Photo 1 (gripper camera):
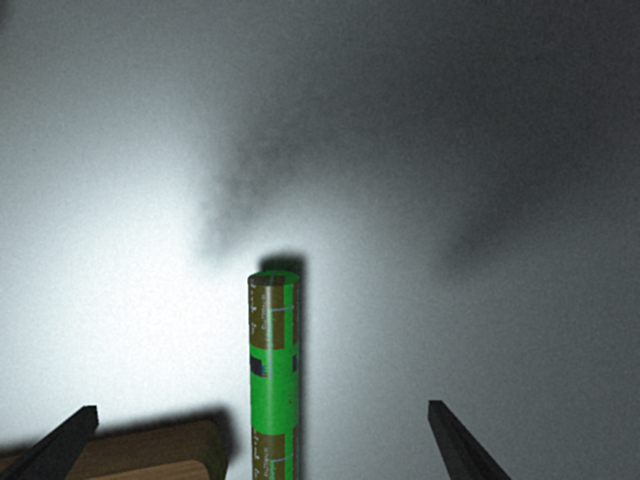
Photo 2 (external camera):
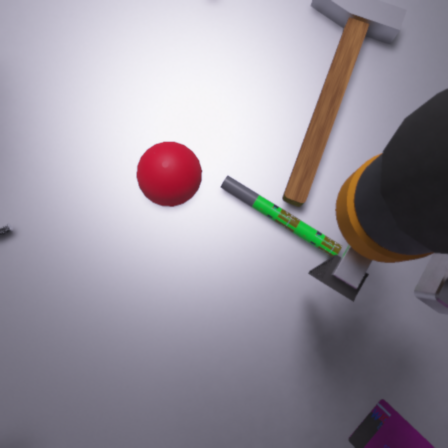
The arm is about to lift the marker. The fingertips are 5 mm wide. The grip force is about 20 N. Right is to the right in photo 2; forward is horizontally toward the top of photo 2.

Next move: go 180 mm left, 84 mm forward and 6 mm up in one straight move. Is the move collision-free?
Yes
